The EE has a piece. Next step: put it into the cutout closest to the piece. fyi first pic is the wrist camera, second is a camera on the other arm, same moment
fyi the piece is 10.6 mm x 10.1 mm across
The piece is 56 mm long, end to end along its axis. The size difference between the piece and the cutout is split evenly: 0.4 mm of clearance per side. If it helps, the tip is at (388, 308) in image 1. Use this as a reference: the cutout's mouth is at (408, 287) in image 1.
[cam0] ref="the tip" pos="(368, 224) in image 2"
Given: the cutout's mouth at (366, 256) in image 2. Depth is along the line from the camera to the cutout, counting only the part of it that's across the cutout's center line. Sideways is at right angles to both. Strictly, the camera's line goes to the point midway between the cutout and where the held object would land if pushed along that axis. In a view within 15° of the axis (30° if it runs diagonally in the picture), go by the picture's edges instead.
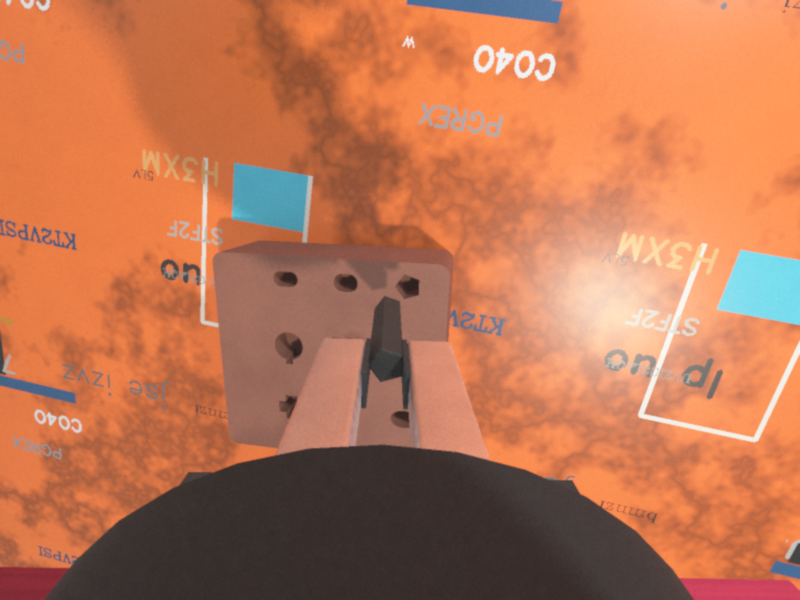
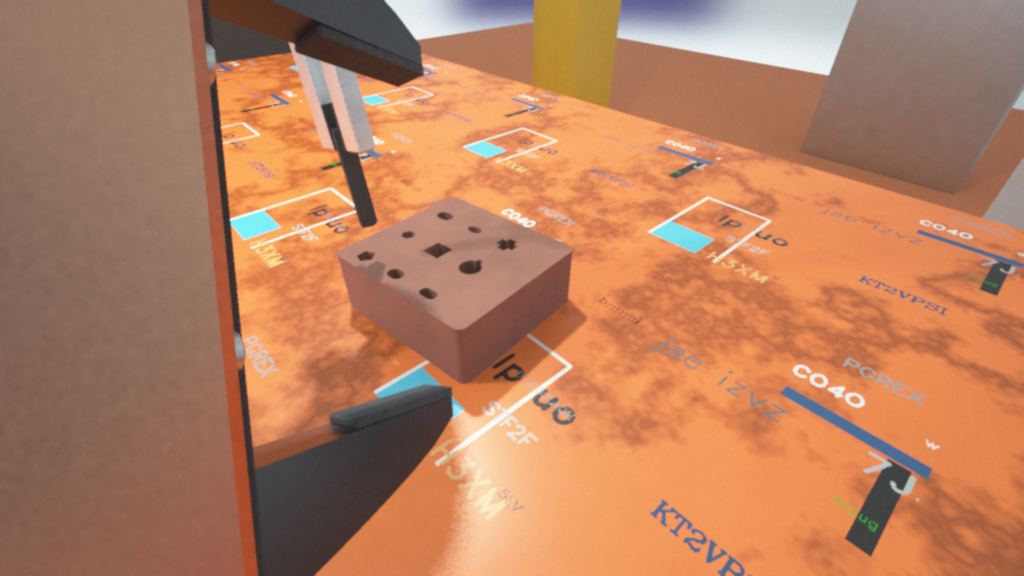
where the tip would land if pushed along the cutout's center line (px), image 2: (375, 256)
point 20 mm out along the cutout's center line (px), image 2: (359, 228)
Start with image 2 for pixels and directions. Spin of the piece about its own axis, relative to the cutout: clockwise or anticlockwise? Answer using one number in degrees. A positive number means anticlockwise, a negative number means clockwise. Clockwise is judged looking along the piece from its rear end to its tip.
-1
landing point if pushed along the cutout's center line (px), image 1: (397, 294)
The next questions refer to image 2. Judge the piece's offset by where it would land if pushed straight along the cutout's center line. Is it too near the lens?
Yes
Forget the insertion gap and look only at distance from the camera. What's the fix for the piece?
Move it away from the camera.
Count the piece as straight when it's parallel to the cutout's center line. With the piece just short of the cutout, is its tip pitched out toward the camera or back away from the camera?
Out toward the camera
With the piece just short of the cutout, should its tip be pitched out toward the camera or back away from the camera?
Back away from the camera
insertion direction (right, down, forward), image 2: [0.00, 0.79, 0.61]
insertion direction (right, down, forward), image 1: [0.16, -0.28, 0.95]
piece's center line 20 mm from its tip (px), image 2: (359, 192)
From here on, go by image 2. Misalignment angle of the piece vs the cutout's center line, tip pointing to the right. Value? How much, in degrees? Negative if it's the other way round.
4
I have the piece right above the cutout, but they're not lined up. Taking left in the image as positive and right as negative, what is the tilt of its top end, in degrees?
4°
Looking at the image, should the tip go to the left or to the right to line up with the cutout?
left
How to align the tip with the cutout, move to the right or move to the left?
left
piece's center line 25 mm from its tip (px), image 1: (387, 329)
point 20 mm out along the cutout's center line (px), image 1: (401, 298)
